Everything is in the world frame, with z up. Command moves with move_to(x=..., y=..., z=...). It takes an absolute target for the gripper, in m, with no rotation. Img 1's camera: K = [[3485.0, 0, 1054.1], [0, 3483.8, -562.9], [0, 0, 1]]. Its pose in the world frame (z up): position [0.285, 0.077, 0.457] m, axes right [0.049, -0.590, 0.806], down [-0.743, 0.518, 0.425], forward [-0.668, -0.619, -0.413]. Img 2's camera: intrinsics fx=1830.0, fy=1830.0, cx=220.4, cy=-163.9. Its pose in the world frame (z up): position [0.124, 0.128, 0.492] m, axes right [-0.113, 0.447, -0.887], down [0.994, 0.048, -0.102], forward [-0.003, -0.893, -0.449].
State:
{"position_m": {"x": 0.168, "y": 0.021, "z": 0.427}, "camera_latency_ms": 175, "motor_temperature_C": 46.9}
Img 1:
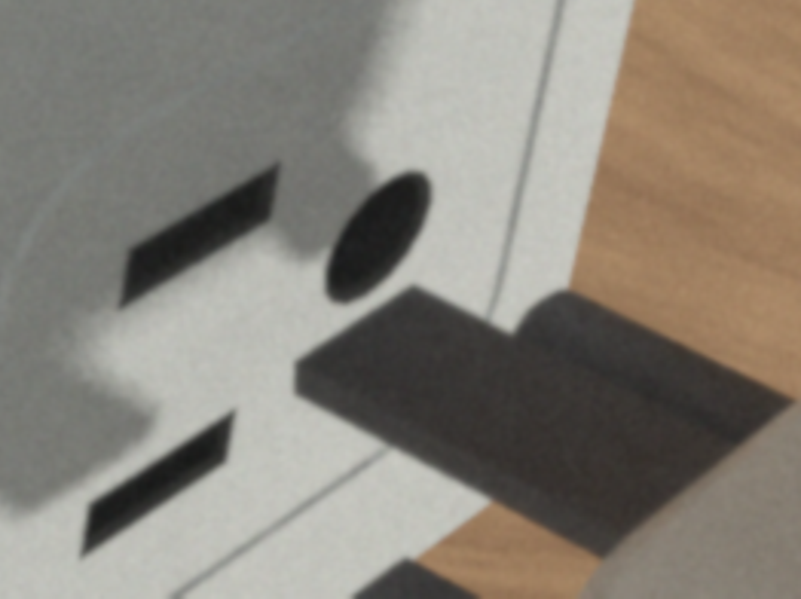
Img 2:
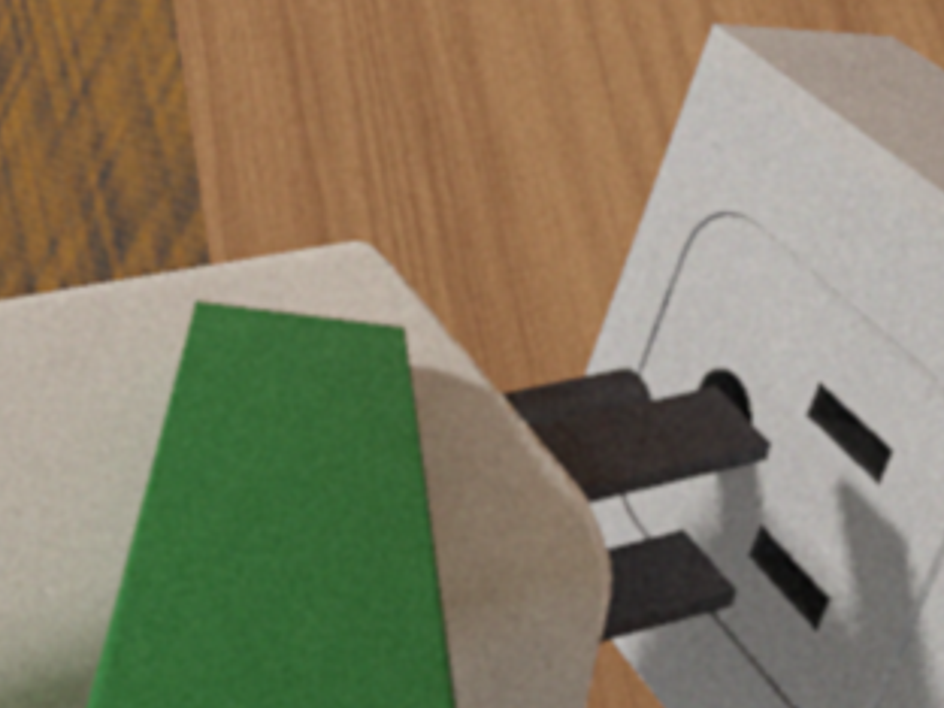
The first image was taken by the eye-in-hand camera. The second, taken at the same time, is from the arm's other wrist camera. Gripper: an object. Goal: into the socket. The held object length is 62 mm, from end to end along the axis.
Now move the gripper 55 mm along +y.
move_to(x=0.168, y=0.076, z=0.427)
